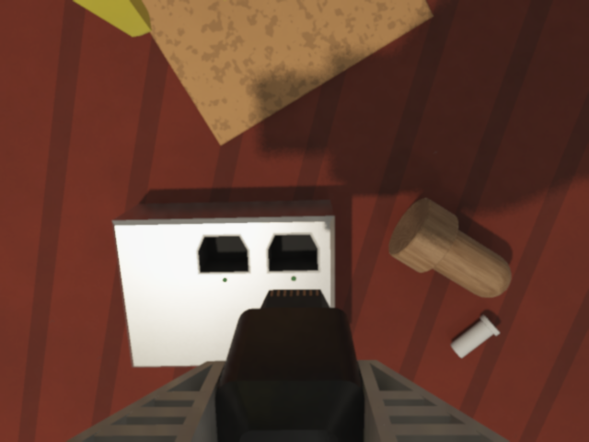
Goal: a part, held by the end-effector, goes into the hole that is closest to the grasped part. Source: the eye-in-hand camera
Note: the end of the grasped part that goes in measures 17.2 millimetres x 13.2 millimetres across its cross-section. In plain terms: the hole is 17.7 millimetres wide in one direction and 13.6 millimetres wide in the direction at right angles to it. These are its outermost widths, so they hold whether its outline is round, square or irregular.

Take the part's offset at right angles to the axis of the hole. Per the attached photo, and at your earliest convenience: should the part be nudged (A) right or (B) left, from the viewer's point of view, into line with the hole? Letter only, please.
B
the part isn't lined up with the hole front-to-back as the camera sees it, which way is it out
forward, toward the camera
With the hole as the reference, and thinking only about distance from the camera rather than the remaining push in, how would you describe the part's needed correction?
Further from the camera
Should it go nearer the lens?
No
